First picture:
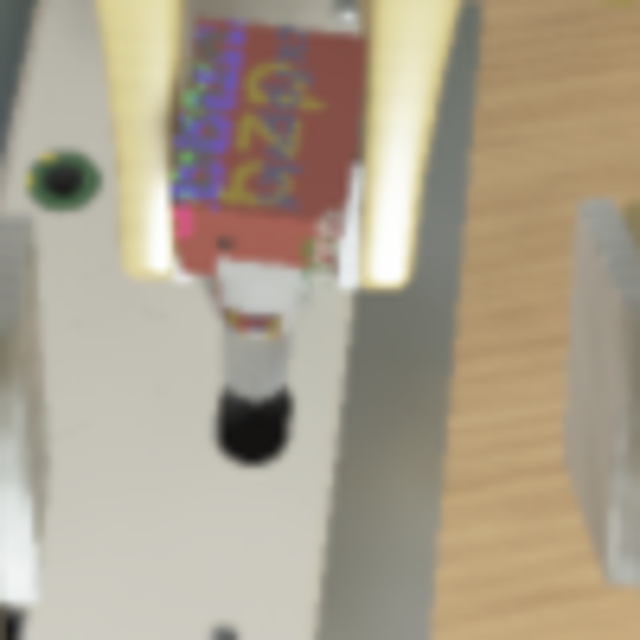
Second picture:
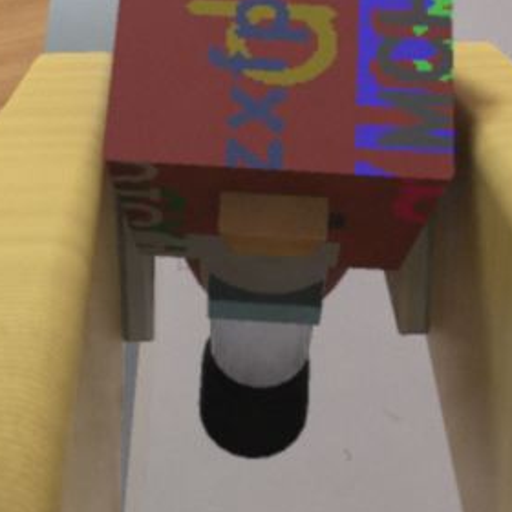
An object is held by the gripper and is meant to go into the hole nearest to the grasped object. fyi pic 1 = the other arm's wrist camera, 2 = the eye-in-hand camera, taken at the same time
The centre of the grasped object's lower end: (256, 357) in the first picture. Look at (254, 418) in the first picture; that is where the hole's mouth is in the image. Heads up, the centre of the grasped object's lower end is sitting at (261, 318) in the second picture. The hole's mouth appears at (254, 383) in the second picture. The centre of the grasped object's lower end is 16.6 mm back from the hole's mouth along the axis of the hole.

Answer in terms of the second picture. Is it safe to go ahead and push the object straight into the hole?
Yes. It's lined up and straight, so push it straight in.

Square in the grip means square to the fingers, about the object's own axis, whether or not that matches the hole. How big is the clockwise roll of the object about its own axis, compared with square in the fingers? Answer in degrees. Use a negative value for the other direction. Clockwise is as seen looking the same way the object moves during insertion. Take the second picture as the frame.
5.5

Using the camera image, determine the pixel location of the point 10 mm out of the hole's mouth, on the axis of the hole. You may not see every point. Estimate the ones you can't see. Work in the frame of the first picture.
(256, 382)

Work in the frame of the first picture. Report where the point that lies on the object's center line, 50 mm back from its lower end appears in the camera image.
(269, 129)

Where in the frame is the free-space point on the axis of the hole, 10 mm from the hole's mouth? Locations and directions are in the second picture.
(257, 345)

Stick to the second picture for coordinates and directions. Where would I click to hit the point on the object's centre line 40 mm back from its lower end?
(278, 82)

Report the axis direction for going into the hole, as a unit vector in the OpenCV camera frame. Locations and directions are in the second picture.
[0.02, 0.48, 0.88]

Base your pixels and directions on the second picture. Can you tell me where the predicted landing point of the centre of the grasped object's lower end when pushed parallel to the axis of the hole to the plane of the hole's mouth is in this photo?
(256, 384)

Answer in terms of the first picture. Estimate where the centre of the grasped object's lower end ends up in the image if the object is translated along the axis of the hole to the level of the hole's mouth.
(252, 418)
